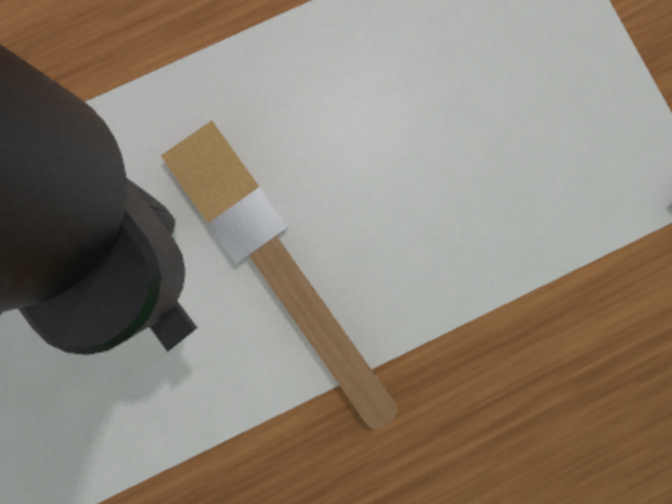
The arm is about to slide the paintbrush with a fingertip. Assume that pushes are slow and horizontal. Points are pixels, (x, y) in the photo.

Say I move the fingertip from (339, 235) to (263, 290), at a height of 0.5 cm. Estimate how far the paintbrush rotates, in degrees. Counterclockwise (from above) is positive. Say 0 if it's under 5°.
-19

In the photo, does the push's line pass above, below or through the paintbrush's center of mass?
Below it

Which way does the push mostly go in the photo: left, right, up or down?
left
